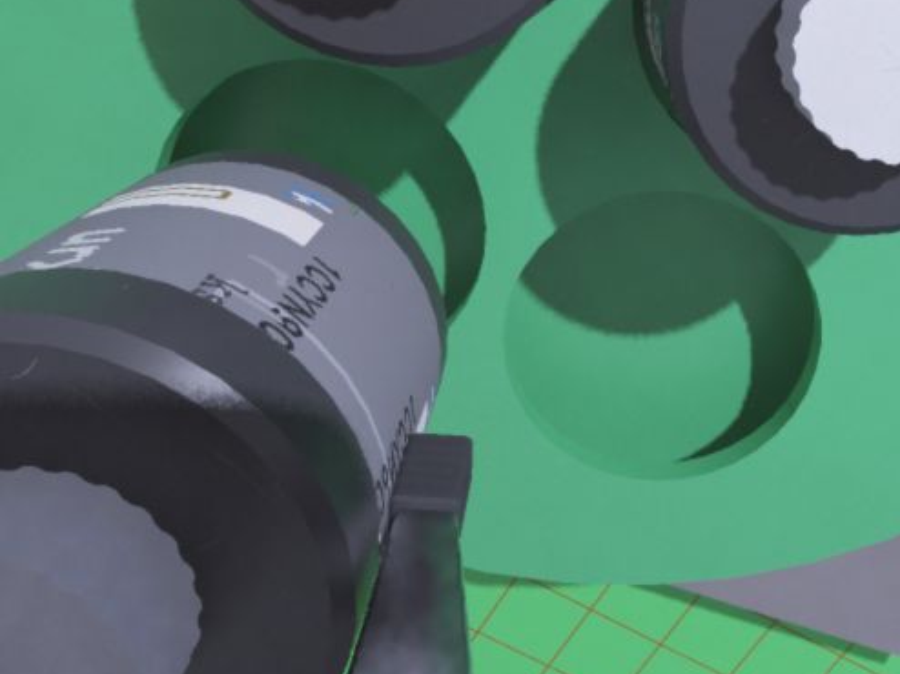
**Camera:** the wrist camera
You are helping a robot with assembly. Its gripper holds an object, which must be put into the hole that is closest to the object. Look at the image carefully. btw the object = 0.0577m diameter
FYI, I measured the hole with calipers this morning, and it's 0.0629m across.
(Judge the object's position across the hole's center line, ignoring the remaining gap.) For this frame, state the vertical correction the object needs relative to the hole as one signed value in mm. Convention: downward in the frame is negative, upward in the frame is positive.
+5.4 mm
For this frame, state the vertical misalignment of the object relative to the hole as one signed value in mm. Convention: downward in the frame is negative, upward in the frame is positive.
-5.4 mm
